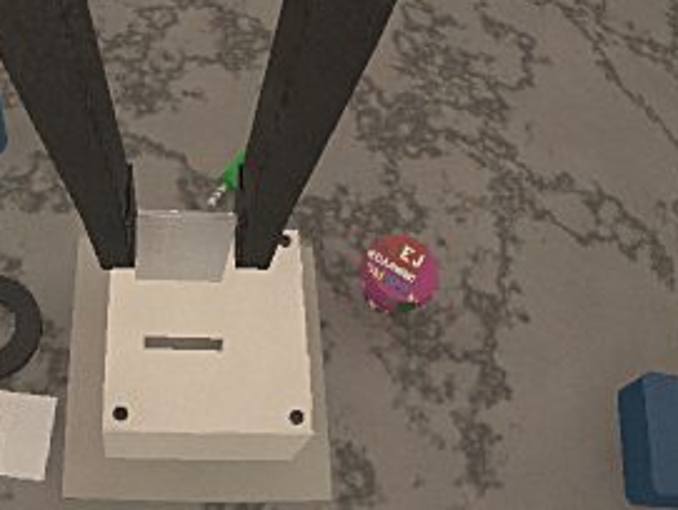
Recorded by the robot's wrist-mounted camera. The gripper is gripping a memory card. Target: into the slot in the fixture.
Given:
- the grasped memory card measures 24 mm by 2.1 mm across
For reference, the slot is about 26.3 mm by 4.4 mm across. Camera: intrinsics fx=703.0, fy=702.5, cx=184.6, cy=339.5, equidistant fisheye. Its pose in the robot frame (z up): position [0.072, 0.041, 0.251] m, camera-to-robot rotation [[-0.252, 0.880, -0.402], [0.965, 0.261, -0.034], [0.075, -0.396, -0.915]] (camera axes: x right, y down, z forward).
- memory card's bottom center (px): [178, 277]
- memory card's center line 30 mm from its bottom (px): [186, 218]
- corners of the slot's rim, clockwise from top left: [144, 336], [223, 338], [223, 350], [143, 348]
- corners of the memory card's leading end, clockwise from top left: [135, 272], [221, 276], [221, 282], [135, 279]
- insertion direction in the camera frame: [-0.08, 0.40, 0.92]
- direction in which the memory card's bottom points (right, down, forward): [-0.08, 0.40, 0.92]
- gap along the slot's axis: 39.8 mm
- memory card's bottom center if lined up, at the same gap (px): [194, 287]
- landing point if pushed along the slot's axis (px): [170, 335]
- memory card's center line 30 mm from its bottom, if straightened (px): [186, 218]
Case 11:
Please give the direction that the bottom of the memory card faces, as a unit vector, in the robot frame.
[0.00, 0.00, -1.00]
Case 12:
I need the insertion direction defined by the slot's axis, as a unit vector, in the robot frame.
[0.00, 0.00, -1.00]
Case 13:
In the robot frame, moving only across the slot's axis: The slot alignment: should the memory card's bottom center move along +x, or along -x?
+x
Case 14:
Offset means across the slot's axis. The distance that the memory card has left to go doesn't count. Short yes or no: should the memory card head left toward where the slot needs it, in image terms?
No
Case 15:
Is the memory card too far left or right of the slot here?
left
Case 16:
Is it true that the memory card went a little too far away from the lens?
Yes
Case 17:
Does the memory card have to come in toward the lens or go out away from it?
in
